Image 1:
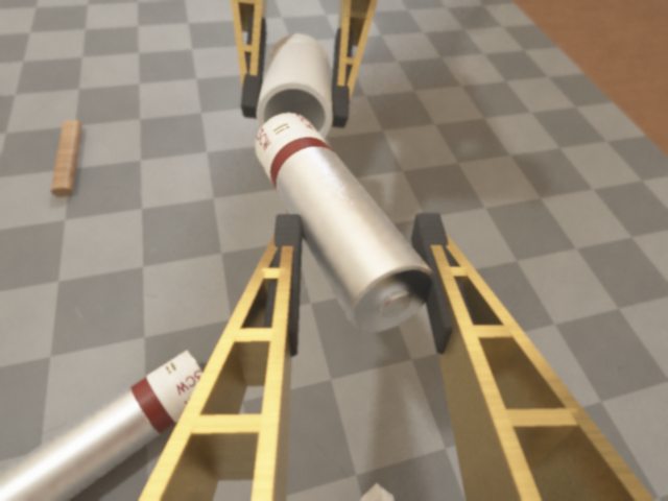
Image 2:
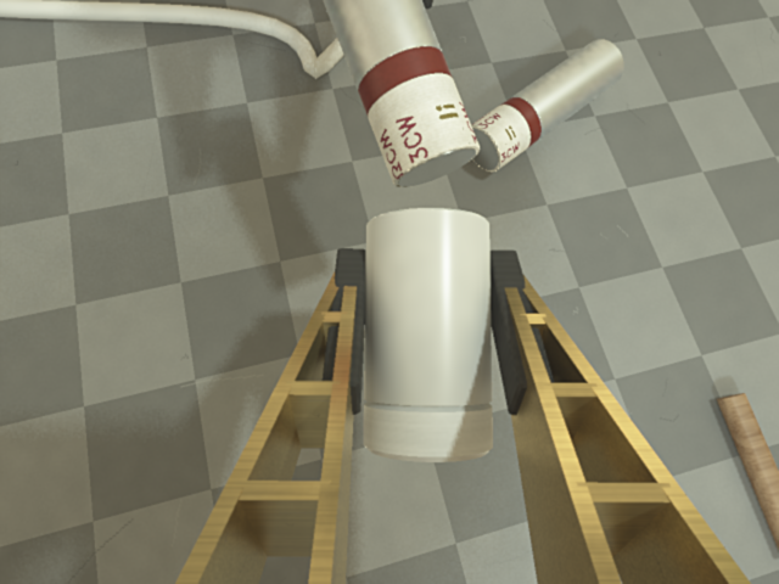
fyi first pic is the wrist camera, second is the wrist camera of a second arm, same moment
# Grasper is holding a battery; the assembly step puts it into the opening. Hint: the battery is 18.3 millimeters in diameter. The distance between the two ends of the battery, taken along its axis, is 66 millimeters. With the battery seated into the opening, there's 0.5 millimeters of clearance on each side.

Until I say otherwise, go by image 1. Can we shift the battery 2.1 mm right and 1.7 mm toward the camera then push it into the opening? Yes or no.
No. Swing the battery's back end 21° left and 5° away from the camera, pivoting on its tip. Then make that move, and guide it straight in.
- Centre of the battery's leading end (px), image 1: (285, 142)
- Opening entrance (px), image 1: (294, 118)
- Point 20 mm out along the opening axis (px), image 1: (291, 153)
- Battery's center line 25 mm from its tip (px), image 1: (316, 188)
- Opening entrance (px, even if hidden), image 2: (427, 225)
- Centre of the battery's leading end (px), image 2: (437, 168)
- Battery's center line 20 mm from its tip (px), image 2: (401, 76)
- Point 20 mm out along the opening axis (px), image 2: (427, 126)
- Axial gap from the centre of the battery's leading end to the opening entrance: 11.9 mm
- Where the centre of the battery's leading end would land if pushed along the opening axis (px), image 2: (437, 227)
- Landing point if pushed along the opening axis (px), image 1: (287, 122)
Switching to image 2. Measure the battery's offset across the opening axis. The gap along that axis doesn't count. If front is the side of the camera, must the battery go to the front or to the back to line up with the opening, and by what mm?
To the front, 1.8 mm.
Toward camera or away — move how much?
1.8 mm toward the camera.
